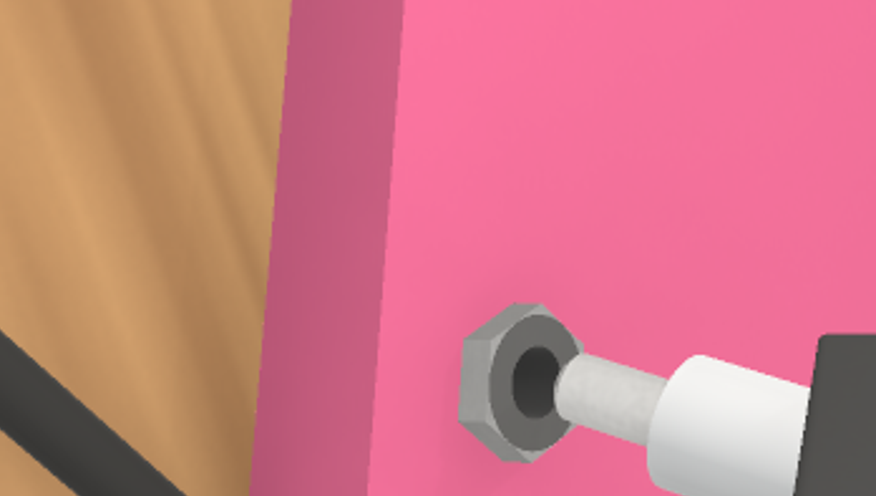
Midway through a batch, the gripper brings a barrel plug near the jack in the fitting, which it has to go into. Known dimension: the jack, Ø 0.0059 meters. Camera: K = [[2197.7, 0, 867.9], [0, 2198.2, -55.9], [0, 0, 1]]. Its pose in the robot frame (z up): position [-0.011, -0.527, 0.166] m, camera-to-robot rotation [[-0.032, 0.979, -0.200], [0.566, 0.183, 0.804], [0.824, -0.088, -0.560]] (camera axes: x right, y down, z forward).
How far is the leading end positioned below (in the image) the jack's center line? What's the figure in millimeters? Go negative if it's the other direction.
0
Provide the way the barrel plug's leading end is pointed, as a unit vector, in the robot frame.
[-0.24, -0.21, -0.95]
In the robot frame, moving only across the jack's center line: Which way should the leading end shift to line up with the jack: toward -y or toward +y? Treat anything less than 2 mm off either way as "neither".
neither
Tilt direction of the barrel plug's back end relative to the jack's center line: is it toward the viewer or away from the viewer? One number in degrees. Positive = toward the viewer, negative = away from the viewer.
-12.6
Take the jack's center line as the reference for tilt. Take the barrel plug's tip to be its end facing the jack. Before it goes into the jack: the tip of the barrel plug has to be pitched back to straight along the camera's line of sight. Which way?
Away from the lens
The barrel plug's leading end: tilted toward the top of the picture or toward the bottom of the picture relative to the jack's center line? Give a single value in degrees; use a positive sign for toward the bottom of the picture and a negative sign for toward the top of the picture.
-13.9
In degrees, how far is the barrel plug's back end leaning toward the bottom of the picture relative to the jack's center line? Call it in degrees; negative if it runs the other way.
13.9
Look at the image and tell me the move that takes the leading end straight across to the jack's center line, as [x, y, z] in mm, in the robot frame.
[0.0, 0.0, 0.0]
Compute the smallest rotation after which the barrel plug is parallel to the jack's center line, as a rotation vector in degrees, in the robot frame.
[12, -14, 0]
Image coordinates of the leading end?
(566, 383)
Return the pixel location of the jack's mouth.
(536, 382)
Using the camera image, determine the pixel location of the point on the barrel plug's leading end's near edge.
(554, 384)
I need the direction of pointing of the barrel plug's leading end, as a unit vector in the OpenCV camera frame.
[-0.89, -0.19, 0.41]
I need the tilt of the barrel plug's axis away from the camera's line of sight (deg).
61.4 deg
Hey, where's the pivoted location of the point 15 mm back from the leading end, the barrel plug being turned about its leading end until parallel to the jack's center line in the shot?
(711, 388)
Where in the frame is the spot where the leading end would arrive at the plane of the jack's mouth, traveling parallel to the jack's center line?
(536, 382)
